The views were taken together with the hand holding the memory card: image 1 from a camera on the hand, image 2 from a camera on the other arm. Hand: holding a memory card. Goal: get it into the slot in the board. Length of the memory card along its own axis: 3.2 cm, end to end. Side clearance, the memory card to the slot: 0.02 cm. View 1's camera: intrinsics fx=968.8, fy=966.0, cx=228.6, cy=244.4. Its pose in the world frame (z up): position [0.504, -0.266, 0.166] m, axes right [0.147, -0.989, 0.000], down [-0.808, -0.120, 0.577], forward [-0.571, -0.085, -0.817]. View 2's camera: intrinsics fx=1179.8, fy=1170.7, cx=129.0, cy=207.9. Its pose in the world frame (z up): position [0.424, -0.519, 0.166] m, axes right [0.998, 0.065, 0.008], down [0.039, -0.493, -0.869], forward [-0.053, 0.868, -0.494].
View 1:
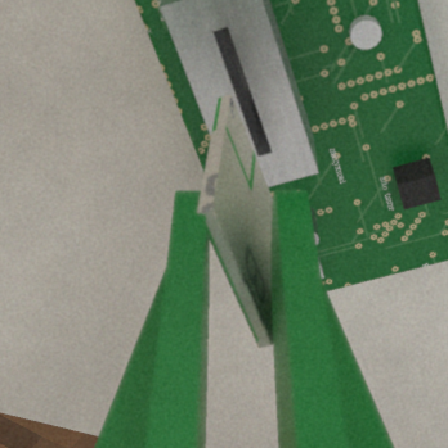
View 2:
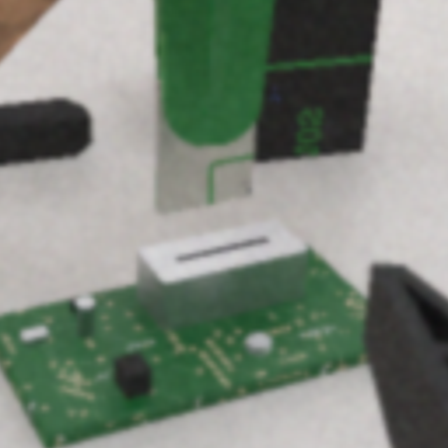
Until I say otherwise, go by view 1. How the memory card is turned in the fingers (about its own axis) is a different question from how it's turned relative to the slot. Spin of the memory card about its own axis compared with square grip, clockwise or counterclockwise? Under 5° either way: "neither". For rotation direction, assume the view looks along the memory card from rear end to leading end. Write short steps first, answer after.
Across its leading end, its midline runs from (244, 161) to (256, 158)
Square in the fingers, that would run from (244, 159) to (257, 160)
So it's rolled about 20° counterclockwise
Answer: Counterclockwise
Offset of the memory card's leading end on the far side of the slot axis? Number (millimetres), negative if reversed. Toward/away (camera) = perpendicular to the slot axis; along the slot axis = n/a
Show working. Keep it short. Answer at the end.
View 1: leading end at (250, 159), slot at (243, 94)
View 2: leading end at (204, 204), slot at (222, 249)
Let g be the gap along the axis, d the offset away from view 1's camera, and s the offset to the right in view 1
s ≈ 0.8 mm
In view 1 it looks 10.4 mm out along the axis: 0.44 g + 0.9 d = 10.4
In view 2 it looks 10.2 mm out along the axis: 0.85 g - 0.11 d - 0.51 s = 10.2
Solving: g = 13.1 mm, d = 5.1 mm
Answer: 5.1
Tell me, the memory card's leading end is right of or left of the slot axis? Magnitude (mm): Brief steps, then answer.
Leading end at (250, 159), slot at (243, 94)
Gap along the axis ≈ 13.1 mm
Pushed straight in, it lands at (249, 121)
Its miss has a component of 4.7 px right
Scale that way ≈ 5.91 px/mm
Offset = 4.7 / 5.91 = 0.8 mm
Answer: 0.8 mm right
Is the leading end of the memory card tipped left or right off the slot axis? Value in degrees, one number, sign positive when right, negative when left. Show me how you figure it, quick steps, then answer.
Leading end at (250, 159)
30 mm back along its center line: (237, 273)
If it were straight, that would be at (254, 272)
The difference has a component of 17.1 px left
At about 7.44 px/mm, that's 17.1 / 7.44 = 2.3 mm
Its rear end leans asin(2.3 / 30) = 4° that way, so its leading end points right
Answer: 4
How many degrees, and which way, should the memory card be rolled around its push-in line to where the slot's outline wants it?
2° clockwise.
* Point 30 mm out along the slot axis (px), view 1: (246, 189)
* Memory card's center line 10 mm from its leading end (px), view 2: (205, 165)
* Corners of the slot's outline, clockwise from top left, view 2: (173, 257), (265, 236), (270, 241), (178, 262)
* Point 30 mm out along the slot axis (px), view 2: (228, 136)
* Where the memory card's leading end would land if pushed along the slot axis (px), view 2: (202, 252)
